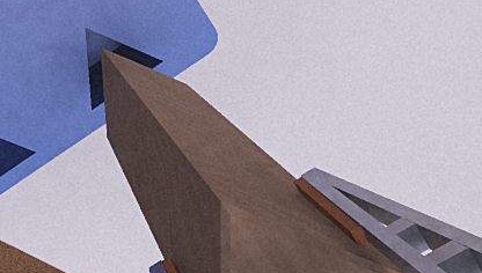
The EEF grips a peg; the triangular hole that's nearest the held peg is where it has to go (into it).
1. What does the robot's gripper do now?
It's lined up and straight, so push it straight in.

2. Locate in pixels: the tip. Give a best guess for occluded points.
[130, 89]

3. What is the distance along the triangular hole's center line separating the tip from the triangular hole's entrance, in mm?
36 mm

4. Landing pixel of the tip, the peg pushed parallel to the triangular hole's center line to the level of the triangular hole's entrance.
[113, 67]

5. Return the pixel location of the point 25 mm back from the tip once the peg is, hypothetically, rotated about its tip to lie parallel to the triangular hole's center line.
[146, 110]

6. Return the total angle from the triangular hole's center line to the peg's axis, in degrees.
0°
